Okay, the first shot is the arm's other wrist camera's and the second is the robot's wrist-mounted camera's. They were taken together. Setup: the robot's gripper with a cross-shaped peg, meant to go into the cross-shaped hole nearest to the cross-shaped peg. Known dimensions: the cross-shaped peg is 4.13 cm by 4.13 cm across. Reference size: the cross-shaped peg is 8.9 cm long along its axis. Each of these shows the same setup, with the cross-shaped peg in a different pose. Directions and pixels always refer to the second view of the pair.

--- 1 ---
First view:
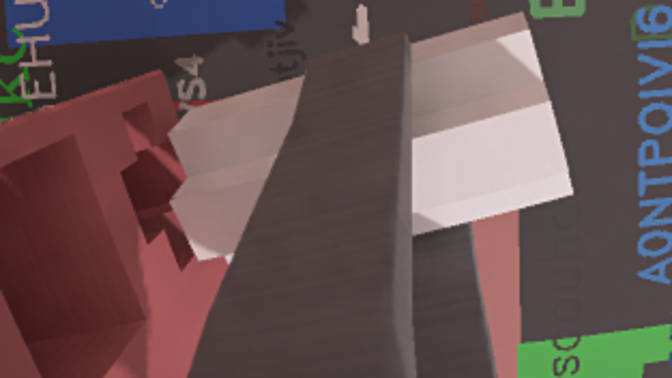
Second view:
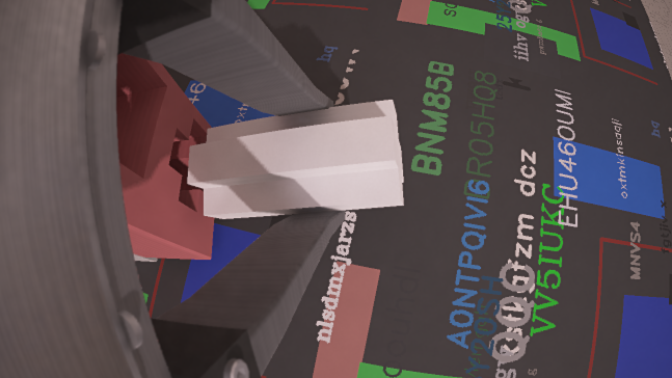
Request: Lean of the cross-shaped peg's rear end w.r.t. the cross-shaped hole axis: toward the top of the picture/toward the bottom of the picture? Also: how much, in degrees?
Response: 3.4° up
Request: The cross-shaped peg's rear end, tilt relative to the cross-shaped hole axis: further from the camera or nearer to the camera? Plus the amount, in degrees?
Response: 7.6° nearer
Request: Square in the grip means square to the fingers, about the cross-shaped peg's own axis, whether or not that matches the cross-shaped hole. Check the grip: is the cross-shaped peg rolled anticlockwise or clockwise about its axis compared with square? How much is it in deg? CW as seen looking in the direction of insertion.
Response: 16.1° clockwise
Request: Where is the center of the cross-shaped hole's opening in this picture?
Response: (194, 165)
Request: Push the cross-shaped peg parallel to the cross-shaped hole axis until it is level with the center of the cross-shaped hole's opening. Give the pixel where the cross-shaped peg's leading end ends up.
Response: (193, 175)
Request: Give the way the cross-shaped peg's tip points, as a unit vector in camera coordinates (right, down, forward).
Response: [-0.99, 0.09, 0.10]
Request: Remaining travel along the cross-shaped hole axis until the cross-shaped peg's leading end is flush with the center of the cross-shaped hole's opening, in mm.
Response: 12 mm

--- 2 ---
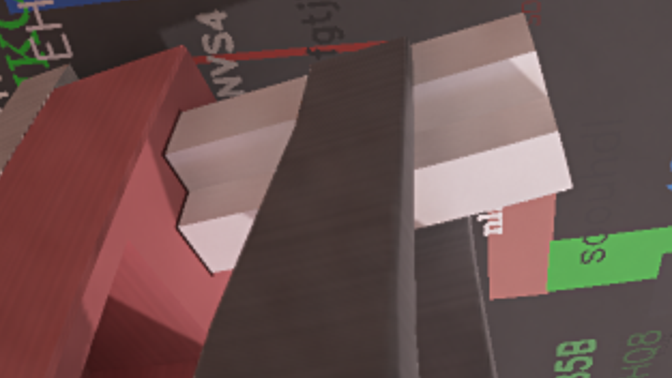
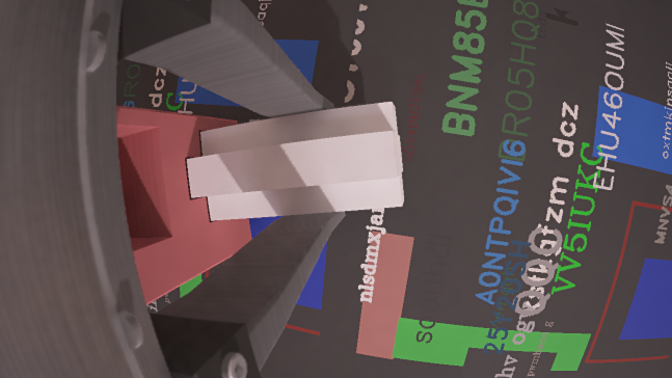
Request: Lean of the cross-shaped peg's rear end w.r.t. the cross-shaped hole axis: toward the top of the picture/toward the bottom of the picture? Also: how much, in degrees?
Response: 0.0°
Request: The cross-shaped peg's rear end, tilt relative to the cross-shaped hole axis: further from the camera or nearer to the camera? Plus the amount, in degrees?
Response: 0.0°
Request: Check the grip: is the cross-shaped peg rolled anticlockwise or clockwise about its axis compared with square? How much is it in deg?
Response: 0.0°
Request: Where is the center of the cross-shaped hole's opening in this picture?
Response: (214, 175)
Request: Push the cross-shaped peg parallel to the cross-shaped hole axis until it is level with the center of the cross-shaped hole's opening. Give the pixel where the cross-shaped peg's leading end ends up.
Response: (214, 175)
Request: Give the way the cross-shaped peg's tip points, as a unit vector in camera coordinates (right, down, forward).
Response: [-0.99, 0.09, 0.10]
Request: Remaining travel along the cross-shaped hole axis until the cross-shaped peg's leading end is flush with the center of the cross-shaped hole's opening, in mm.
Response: 0 mm
